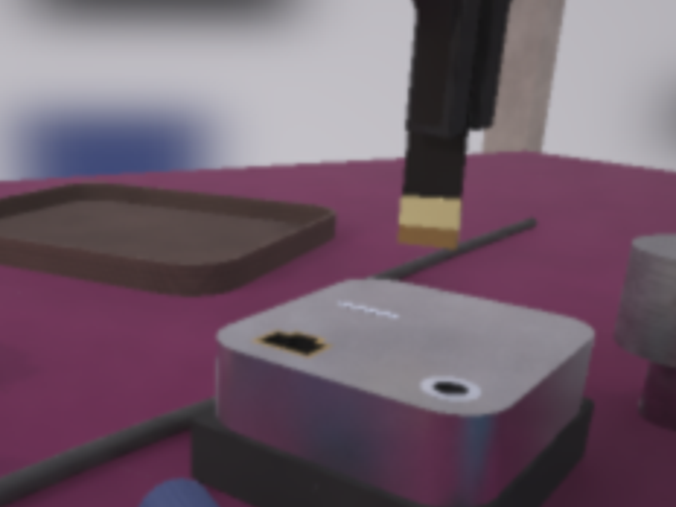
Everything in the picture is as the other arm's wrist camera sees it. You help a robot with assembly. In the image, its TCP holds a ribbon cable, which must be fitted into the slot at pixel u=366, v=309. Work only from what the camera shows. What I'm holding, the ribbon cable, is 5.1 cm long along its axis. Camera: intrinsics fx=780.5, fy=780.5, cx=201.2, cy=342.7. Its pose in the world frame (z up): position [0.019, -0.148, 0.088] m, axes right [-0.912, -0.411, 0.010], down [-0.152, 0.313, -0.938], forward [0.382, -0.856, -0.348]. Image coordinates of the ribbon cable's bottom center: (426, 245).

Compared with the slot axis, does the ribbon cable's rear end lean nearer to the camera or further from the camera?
Further
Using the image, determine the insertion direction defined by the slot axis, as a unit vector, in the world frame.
[0.00, 0.00, -1.00]
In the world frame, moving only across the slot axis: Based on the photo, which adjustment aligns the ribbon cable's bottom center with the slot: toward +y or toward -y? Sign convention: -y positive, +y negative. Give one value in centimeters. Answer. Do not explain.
0.32
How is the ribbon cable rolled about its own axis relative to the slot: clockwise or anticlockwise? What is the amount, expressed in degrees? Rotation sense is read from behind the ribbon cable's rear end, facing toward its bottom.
Clockwise, 9°
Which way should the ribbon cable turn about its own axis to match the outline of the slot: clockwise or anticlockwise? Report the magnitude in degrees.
Anticlockwise, 9°
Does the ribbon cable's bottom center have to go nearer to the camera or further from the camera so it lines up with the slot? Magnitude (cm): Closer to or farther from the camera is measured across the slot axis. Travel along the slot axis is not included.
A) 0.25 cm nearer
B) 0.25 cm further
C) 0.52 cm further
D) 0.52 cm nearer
C
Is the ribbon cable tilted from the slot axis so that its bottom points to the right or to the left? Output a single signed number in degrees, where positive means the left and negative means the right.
-1
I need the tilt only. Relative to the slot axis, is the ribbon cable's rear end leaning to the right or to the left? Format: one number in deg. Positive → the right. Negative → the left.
-1
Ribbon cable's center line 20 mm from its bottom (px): (435, 149)
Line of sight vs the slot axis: 73°
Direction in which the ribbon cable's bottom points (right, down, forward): [-0.03, 0.97, 0.22]
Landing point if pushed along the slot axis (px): (417, 321)
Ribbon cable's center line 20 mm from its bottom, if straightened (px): (437, 149)
